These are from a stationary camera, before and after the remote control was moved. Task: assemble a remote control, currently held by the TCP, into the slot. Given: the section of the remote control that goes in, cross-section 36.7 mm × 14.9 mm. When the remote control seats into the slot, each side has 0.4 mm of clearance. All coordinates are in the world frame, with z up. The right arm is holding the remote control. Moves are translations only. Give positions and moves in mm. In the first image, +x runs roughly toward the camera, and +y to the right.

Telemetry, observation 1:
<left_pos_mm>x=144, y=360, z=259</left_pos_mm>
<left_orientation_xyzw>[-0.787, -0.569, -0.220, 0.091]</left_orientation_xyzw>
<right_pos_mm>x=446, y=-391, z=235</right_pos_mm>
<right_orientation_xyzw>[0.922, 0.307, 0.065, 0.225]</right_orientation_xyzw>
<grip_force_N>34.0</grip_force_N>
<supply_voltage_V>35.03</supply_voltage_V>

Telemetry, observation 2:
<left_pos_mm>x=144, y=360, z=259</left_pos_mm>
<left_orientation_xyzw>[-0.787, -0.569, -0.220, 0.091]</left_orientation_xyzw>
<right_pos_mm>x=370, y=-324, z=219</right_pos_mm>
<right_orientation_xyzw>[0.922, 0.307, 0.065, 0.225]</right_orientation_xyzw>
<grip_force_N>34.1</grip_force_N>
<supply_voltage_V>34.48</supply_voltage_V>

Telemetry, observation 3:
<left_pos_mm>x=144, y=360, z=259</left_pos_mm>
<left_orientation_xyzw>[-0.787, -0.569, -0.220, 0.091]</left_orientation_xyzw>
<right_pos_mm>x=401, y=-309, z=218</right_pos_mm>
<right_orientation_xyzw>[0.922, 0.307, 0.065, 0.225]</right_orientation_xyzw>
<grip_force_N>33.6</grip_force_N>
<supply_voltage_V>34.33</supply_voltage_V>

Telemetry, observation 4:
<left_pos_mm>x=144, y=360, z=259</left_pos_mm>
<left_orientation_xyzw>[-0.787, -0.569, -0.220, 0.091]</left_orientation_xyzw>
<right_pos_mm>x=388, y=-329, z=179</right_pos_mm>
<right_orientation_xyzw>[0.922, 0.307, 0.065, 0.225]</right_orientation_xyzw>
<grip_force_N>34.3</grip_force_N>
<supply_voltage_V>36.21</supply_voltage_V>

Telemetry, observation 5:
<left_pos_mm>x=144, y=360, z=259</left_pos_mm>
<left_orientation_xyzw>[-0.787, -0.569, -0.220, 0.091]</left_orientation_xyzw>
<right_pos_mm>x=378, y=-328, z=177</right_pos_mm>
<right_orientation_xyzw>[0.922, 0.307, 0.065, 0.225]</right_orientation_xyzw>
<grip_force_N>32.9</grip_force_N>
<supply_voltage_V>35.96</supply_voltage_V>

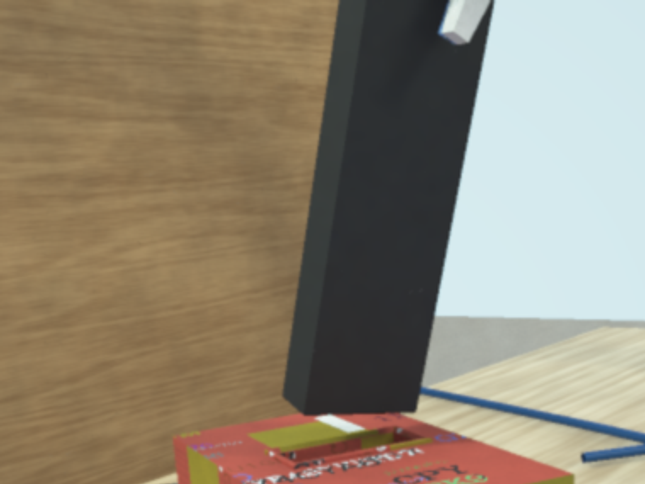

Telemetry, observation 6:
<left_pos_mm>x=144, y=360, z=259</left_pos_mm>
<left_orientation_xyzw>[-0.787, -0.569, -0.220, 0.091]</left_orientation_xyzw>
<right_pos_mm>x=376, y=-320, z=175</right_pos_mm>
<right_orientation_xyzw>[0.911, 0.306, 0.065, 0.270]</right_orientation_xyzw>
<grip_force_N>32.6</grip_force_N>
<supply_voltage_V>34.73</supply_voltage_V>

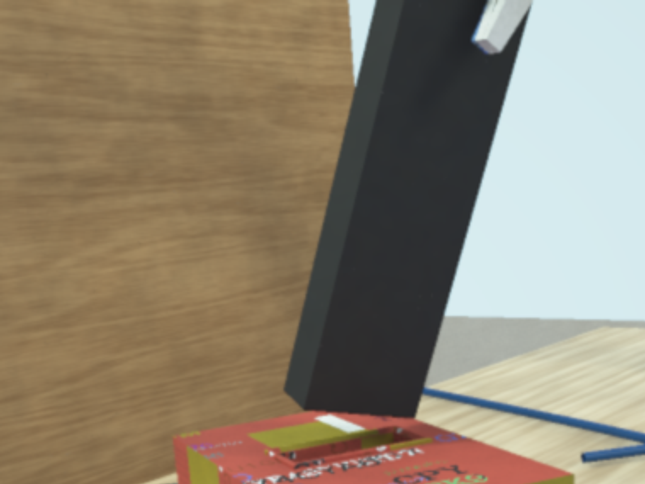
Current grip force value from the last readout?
32.6 N
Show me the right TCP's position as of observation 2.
x=370, y=-324, z=219
